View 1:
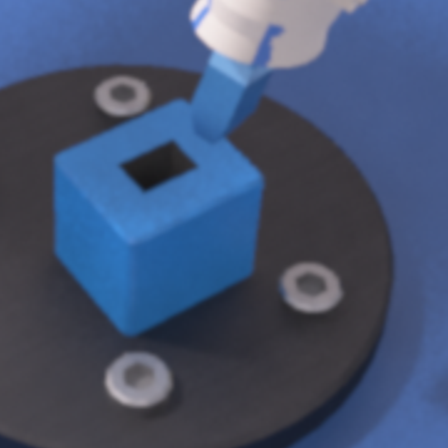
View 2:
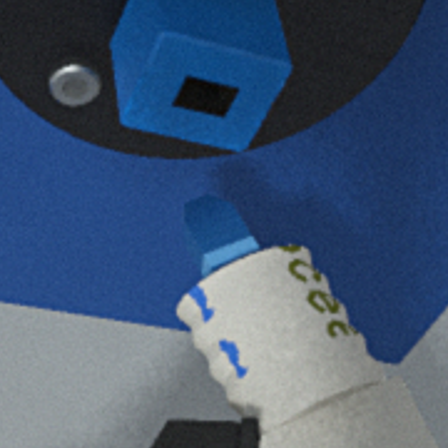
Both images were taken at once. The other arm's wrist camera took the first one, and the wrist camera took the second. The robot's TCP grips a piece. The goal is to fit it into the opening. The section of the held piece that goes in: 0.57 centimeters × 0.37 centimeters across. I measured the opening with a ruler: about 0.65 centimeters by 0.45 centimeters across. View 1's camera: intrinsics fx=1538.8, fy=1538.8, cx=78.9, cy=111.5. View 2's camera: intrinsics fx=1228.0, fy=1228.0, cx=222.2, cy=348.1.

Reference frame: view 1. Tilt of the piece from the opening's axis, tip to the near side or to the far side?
near side
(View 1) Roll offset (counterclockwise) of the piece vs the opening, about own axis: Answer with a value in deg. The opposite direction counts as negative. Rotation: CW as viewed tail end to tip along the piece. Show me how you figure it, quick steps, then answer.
Across its tip, its midline runs from (201, 128) to (219, 140)
Matched to the opening, that would run from (204, 127) to (217, 140)
So it's rolled about 22° counterclockwise
=> 22
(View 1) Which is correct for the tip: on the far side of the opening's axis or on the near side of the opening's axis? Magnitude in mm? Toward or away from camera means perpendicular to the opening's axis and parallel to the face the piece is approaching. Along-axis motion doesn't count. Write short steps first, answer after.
View 1: tip at (210, 134), opening at (158, 165)
View 2: tip at (195, 203), opening at (205, 97)
Let g be the gap along the axis, d the offset away from view 1's camera, and s the offset to the right in view 1
s ≈ 4.5 mm
In view 1 it looks 3.0 mm out along the axis: 0.7 g + 0.71 d - 0.02 s = 3.0
In view 2 it looks -3.3 mm across the axis (right is positive): 0.94 d + 0.35 s = -3.3
Solving: g = 9.7 mm, d = -5.2 mm
=> 5.2 mm to the near side
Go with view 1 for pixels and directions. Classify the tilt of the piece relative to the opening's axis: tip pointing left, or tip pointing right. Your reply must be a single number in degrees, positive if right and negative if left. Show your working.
Tip at (210, 134)
10 mm back along its center line: (253, 39)
If it were straight, that would be at (218, 48)
The difference has a component of 35.4 px right
At about 11.96 px/mm, that's 35.4 / 11.96 = 3.0 mm
Its tail end leans asin(3.0 / 10) = 17° that way, so its tip points left
=> -17
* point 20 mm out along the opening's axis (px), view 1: (167, 2)
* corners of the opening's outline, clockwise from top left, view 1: (116, 164), (172, 138), (200, 166), (144, 193)
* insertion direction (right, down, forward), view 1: [0.00, 0.73, 0.69]
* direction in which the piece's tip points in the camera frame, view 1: [-0.32, 0.81, 0.50]
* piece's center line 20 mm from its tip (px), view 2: (283, 349)
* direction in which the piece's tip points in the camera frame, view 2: [-0.46, -0.79, 0.40]
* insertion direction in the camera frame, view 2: [-0.14, -0.79, 0.60]
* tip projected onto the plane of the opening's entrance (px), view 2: (185, 142)
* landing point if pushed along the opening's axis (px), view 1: (204, 209)
